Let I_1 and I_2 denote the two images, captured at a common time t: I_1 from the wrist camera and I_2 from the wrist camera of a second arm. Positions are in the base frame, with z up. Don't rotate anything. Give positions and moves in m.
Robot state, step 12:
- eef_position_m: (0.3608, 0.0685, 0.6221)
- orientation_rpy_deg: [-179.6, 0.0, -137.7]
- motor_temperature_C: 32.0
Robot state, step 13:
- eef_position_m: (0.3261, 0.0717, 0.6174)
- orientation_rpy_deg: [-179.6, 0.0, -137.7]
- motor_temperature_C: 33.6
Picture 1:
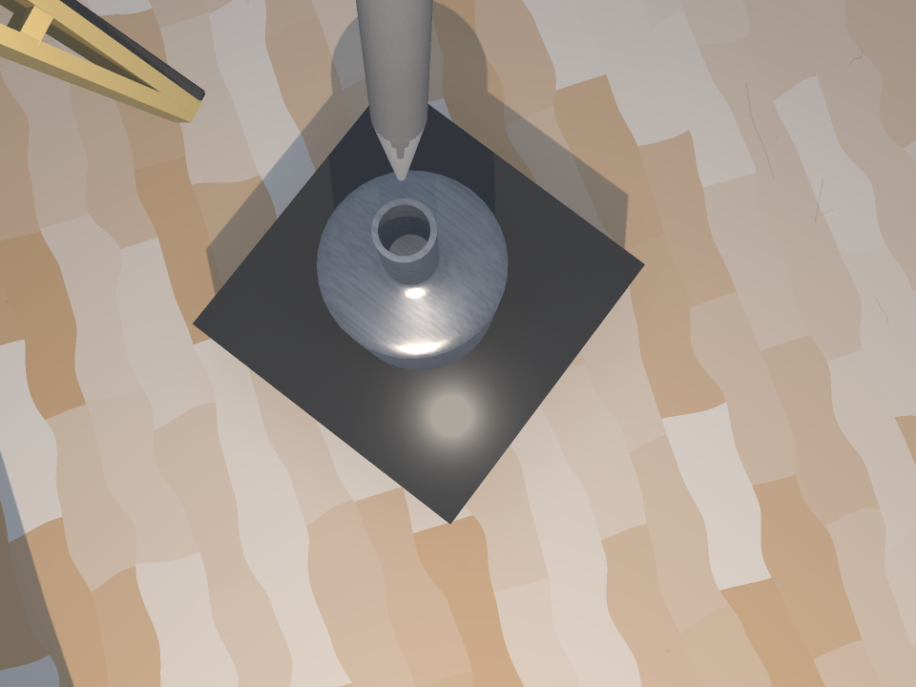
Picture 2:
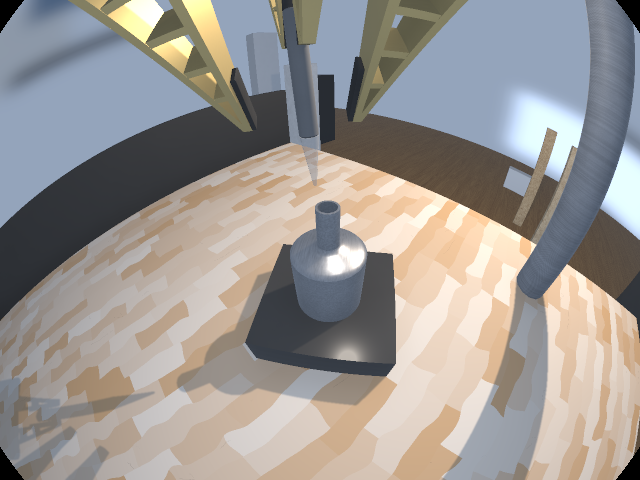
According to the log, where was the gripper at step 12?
(0.3608, 0.0685, 0.6221)
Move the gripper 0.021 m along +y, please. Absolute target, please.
(0.3261, 0.0927, 0.6174)
